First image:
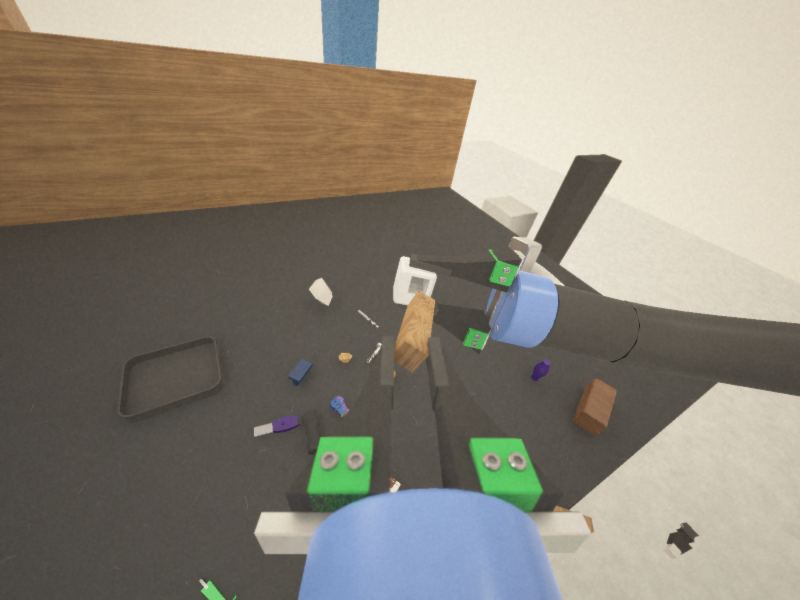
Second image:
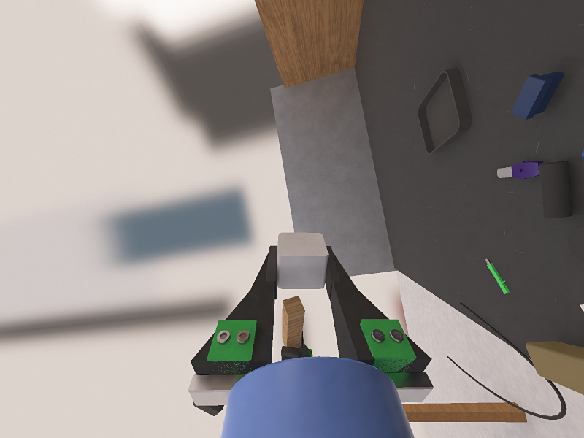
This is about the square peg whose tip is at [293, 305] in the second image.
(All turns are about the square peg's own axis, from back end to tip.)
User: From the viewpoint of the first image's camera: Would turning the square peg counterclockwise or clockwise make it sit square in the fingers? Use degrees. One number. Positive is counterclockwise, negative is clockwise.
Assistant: 30
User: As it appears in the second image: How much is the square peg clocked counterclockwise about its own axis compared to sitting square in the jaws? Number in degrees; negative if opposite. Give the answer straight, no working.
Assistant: 30
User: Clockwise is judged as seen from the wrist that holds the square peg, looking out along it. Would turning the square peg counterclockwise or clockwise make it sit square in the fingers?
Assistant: Counterclockwise
